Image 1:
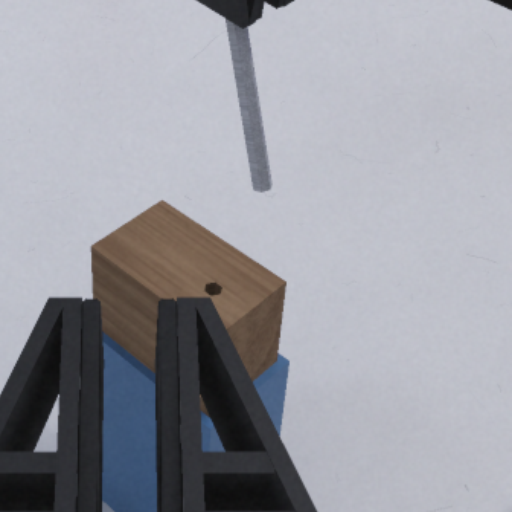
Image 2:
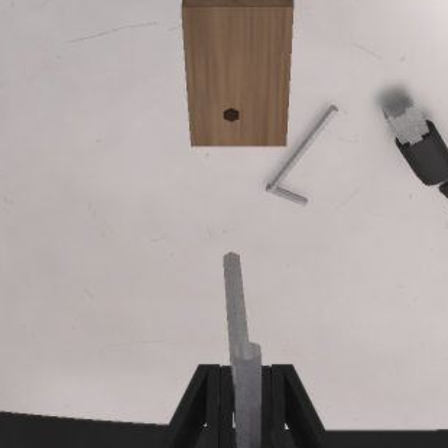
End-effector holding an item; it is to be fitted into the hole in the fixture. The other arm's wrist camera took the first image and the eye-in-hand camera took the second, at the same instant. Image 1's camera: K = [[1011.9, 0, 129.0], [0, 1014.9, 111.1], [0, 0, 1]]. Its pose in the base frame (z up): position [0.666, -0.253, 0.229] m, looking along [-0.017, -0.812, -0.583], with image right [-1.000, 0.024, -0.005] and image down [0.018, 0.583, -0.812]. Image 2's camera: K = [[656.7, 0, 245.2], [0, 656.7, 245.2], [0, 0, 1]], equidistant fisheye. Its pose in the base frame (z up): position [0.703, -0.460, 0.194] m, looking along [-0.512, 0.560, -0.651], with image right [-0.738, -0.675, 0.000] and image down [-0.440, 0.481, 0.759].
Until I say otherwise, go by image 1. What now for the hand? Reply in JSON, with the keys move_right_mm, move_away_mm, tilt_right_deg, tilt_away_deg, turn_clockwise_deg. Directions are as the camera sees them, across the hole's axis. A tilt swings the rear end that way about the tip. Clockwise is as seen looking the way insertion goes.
{"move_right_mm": -7.7, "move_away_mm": 5.7, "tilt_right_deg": 13, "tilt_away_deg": -15, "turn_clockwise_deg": 0}
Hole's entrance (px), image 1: [213, 289]
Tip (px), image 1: [263, 188]
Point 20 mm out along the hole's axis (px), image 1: [217, 212]
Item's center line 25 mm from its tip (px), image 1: [241, 52]
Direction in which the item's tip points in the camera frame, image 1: [0.19, 0.93, 0.32]
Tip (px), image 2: [231, 259]
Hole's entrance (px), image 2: [231, 115]
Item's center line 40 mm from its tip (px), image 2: [244, 408]
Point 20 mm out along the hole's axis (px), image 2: [229, 180]
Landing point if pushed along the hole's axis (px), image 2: [233, 149]
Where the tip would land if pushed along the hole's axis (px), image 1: [251, 314]
